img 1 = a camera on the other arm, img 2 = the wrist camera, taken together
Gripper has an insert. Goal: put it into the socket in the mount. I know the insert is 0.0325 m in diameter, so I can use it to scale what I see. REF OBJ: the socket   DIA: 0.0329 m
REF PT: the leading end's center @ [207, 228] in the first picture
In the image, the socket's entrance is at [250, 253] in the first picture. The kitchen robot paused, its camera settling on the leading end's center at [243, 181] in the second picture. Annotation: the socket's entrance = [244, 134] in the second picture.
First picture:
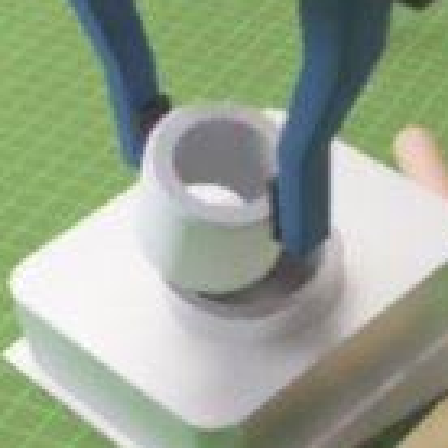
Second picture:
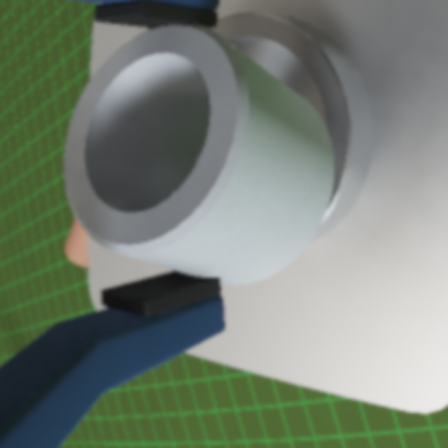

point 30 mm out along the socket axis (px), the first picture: [238, 144]
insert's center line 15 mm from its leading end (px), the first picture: [218, 187]
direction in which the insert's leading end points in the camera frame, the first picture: [-0.25, 0.39, 0.89]
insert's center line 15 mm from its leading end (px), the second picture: [185, 152]
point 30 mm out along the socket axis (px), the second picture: [116, 142]
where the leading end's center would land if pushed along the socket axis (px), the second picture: [269, 178]
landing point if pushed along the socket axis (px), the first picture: [211, 252]
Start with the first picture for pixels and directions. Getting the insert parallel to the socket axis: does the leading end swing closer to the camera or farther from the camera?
closer
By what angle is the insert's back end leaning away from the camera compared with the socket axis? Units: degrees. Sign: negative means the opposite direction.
-16.4
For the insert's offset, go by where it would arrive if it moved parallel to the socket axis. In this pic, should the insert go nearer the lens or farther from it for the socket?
Nearer
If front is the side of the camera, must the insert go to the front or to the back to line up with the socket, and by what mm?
To the front, 1.8 mm.
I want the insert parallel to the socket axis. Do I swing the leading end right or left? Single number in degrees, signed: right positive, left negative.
13.1
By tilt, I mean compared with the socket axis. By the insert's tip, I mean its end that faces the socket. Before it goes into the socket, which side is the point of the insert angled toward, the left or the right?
It's angled toward the left.
